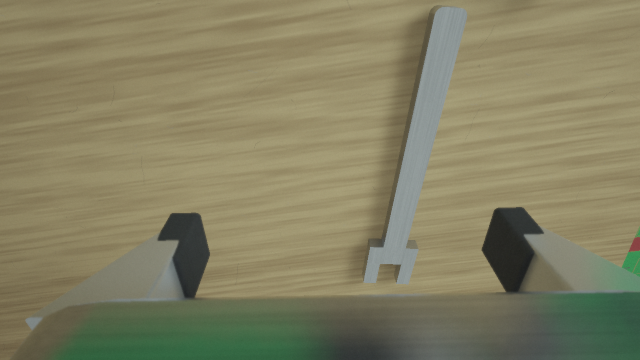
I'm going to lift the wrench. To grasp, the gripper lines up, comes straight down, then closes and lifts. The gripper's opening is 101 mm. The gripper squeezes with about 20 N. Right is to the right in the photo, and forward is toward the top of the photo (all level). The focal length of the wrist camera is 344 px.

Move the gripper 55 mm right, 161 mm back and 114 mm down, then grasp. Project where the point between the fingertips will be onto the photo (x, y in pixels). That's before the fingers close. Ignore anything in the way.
[390, 286]

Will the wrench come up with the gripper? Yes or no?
No

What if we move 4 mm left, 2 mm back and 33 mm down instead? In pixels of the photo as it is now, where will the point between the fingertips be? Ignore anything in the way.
[331, 186]

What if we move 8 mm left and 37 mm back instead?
[323, 301]

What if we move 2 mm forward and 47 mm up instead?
[363, 354]

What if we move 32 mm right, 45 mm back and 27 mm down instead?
[402, 267]

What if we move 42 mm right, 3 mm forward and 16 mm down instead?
[449, 199]

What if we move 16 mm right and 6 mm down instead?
[388, 221]

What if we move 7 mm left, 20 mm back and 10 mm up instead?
[326, 292]

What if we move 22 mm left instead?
[284, 233]
